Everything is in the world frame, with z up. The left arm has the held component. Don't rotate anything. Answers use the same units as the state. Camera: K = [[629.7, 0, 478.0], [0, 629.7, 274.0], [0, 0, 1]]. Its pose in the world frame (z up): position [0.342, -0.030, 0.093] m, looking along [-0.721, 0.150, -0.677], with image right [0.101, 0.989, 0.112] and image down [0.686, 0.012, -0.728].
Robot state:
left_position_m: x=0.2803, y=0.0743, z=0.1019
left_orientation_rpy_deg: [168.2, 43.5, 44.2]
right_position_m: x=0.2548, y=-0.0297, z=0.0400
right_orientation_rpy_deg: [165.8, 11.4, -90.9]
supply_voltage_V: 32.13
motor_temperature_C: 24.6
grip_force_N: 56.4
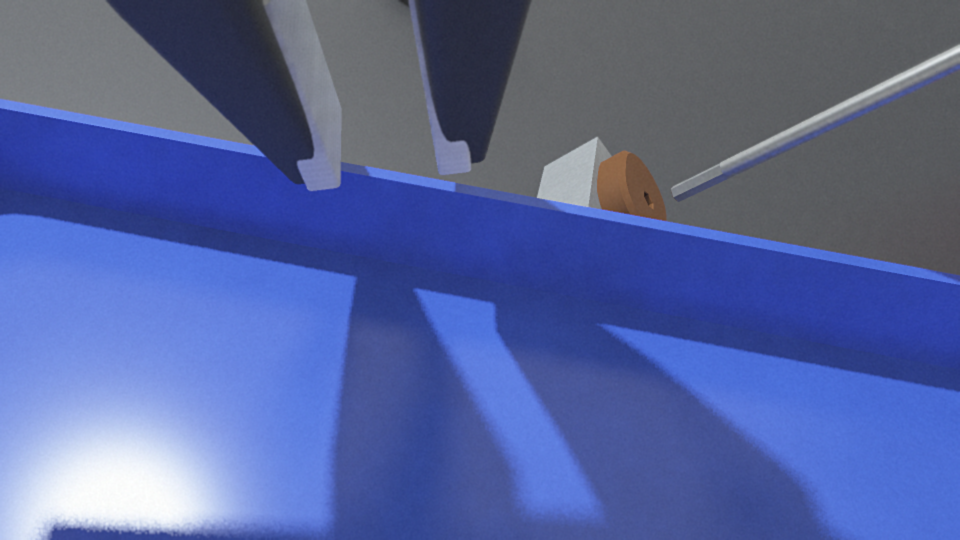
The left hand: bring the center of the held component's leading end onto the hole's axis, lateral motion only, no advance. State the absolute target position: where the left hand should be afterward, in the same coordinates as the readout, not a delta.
x=0.2770, y=0.0758, z=0.1014
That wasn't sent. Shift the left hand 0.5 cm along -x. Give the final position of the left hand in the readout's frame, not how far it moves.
x=0.2753, y=0.0743, z=0.1019
